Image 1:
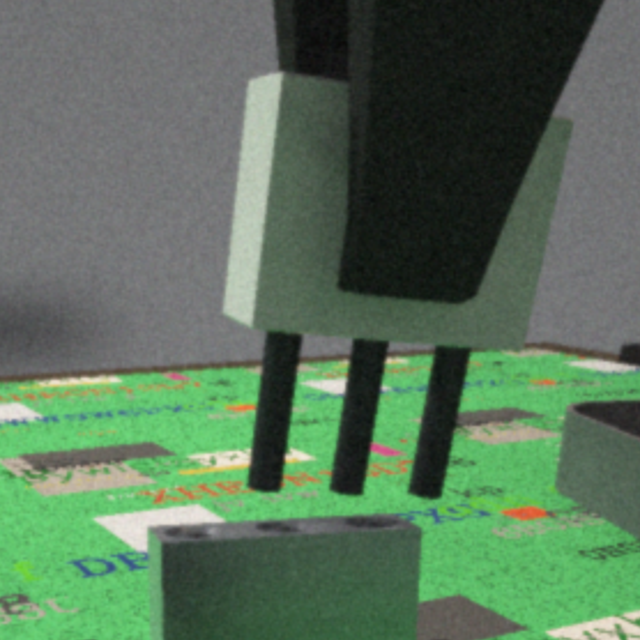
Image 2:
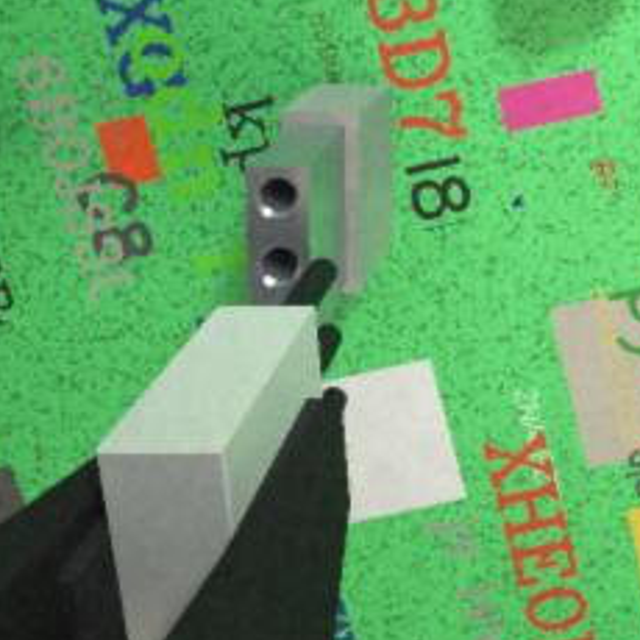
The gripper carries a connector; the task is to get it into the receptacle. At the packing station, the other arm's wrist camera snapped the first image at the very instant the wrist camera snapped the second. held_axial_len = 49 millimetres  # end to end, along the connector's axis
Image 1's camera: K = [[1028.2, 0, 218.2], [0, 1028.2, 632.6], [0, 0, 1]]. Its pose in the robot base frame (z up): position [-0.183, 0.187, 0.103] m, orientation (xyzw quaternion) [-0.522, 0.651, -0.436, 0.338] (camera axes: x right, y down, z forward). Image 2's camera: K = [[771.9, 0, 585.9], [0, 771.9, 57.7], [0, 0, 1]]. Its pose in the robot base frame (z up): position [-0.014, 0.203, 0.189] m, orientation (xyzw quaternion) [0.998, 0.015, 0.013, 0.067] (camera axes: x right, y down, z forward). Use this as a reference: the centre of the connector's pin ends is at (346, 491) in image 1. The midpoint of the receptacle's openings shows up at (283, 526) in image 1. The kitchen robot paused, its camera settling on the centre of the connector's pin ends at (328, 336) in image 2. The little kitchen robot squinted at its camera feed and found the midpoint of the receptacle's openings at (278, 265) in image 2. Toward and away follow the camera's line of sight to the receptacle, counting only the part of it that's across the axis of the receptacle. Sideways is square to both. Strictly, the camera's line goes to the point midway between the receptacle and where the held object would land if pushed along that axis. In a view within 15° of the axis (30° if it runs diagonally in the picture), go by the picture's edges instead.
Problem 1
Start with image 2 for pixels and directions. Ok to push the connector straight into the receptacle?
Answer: No. Swing the connector's back end 3° to the right and 8° toward the viewer, pivoting on its tip. Turn it 2° clockwise, as seen from its back end. Shift the connector 13 mm to the left and 6 mm toward the viewer. Then push it straight in.

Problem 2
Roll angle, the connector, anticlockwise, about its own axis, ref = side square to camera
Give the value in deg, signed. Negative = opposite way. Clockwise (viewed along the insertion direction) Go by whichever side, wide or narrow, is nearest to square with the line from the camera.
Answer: 30
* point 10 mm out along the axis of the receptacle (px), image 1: (284, 448)
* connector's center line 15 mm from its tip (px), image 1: (364, 381)
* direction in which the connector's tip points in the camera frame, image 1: [-0.11, 0.91, 0.39]
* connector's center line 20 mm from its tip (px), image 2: (283, 417)
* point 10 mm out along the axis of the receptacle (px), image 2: (261, 291)
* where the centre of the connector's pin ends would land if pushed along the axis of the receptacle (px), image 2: (331, 328)
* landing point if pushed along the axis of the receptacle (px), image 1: (345, 510)
